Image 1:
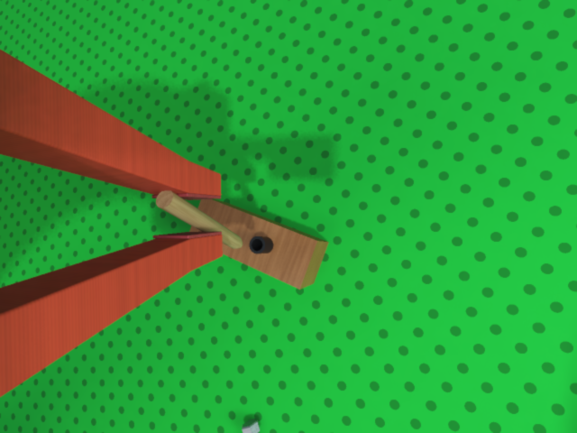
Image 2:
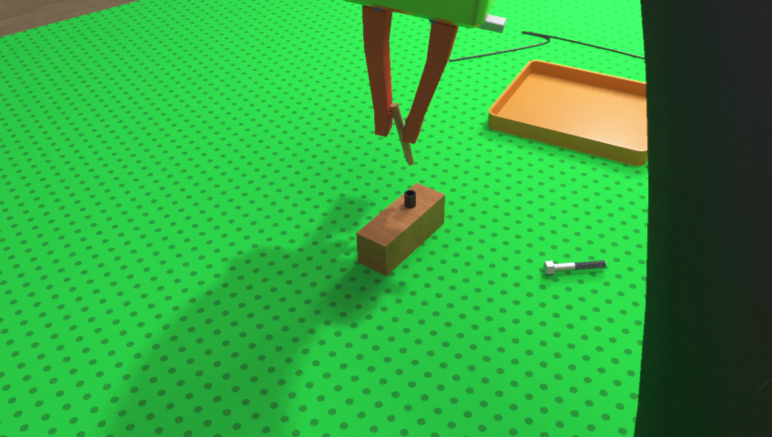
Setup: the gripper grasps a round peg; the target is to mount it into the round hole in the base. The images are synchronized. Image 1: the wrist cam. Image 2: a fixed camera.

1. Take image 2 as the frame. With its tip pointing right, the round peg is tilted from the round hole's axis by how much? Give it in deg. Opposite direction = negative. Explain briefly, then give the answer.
Tip at (411, 164)
30 mm back along its center line: (400, 128)
If it were straight, that would be at (411, 128)
The difference has a component of 10.4 px left
At about 1.43 px/mm, that's 10.4 / 1.43 = 7.3 mm
Its back end leans asin(7.3 / 30) = 14° that way, so its tip points right
Answer: 14
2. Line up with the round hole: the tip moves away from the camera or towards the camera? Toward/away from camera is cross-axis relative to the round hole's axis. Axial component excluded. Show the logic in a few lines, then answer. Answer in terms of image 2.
Image 2: tip at (411, 164), round hole at (410, 193)
Image 1: tip at (238, 244), round hole at (257, 244)
Let g be the gap along the axis, d the offset away from image 2's camera, and s the offset to the right in image 2
s ≈ 0.7 mm
In image 2 it looks 21.0 mm out along the axis: 0.8 g + 0.59 d = 21.0
In image 1 it looks 7.8 mm out along the axis: 0.43 g - 0.87 d - 0.25 s = 7.8
Solving: g = 24.2 mm, d = 2.8 mm
Answer: Towards
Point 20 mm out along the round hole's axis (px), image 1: (237, 244)
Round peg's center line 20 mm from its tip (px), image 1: (215, 229)
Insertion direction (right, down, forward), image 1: [0.32, 0.11, 0.94]
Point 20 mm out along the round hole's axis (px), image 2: (410, 171)
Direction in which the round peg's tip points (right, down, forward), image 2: [0.26, 0.81, 0.53]
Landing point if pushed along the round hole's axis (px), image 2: (411, 191)
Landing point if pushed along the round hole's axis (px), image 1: (262, 245)
